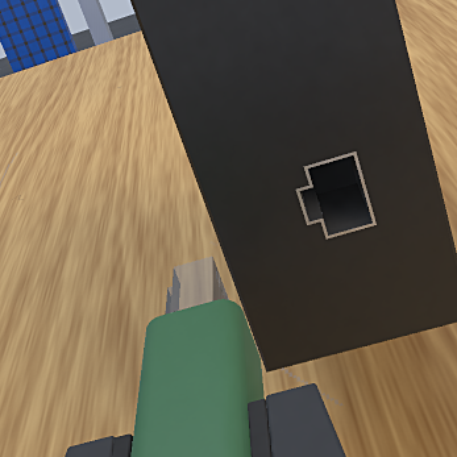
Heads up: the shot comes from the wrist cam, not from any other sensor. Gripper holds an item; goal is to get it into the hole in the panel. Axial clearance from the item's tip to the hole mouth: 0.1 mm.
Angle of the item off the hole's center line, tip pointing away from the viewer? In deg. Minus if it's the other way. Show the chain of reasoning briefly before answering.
Tip at (204, 290)
30 mm back along its center line: (203, 414)
If it were straight, that would be at (203, 414)
The difference has a component of 0.0 px away from the viewer
At about 6.19 px/mm, that's 0.0 / 6.19 = 0.0 mm
Its back end leans asin(0.0 / 30) = 0° that way
Final answer: 0

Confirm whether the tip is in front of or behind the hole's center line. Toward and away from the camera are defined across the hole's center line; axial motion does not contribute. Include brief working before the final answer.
Tip at (204, 290), hole at (340, 196)
Gap along the axis ≈ 0.1 mm
Pushed straight in, it lands at (204, 289)
Its miss has a component of 74.9 px away from the viewer
Scale that way ≈ 5.51 px/mm
Offset = 74.9 / 5.51 = 13.6 mm
Final answer: behind
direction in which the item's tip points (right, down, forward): [0.01, -0.39, 0.92]
